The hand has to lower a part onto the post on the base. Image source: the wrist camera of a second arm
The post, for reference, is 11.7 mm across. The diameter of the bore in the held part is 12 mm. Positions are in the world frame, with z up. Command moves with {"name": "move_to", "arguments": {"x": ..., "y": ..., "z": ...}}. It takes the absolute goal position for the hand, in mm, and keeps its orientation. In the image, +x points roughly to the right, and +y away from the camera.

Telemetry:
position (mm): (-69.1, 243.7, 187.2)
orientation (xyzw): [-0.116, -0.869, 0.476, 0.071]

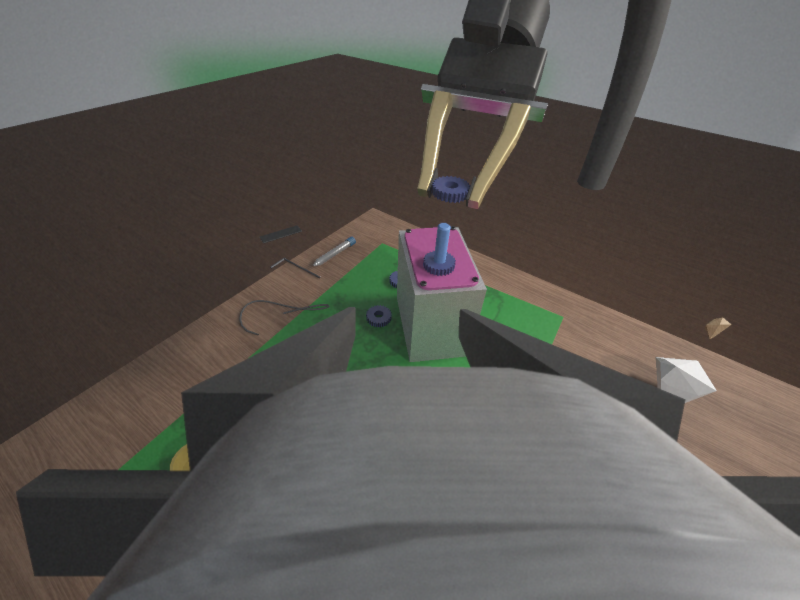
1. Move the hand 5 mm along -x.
{"name": "move_to", "arguments": {"x": -74.1, "y": 243.7, "z": 187.2}}
